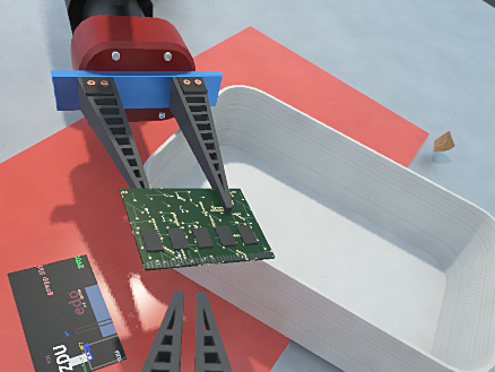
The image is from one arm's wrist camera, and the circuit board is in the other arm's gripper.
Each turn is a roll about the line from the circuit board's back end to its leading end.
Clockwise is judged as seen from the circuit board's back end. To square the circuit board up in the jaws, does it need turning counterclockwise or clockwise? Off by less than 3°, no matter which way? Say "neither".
clockwise
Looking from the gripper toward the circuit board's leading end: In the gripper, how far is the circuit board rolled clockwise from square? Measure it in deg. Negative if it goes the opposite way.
-7
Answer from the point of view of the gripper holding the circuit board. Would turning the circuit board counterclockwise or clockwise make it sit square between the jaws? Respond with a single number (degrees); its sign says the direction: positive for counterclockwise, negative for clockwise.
-7
